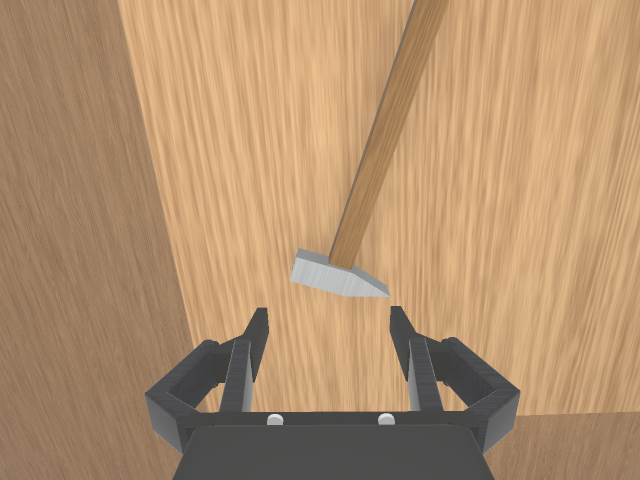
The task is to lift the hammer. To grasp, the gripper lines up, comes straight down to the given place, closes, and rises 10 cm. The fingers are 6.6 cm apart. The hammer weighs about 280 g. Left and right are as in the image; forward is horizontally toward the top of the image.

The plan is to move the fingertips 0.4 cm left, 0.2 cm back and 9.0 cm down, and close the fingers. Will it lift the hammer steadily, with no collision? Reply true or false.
false
